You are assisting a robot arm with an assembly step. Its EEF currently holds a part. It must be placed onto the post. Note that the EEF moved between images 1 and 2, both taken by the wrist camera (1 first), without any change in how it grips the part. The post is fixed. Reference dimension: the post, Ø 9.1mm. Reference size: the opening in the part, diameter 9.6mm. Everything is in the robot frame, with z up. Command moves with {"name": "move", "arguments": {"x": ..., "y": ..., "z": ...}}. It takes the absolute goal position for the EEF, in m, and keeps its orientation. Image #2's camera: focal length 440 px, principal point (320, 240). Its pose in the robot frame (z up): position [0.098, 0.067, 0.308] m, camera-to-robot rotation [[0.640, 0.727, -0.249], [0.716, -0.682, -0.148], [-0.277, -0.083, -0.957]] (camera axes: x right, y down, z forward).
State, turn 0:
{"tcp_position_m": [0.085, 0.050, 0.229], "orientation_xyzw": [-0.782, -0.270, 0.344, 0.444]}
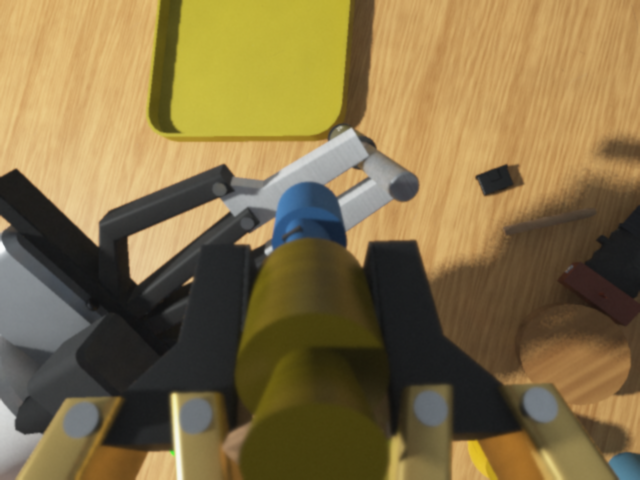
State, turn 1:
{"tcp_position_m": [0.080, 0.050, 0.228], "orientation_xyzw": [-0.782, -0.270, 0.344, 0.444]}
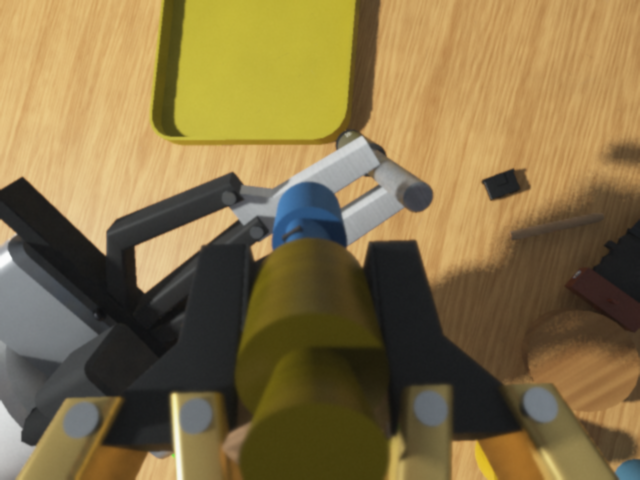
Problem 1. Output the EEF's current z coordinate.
0.228
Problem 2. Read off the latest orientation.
[-0.782, -0.270, 0.344, 0.444]
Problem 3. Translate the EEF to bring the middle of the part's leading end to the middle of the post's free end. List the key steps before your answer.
Now at [0.080, 0.050, 0.228]
Move by [0.015, 0.024, -0.014]
x: 0.080 + 0.015 = 0.095
y: 0.050 + 0.024 = 0.074
z: 0.228 - 0.014 = 0.214
So: {"name": "move", "arguments": {"x": 0.095, "y": 0.074, "z": 0.214}}
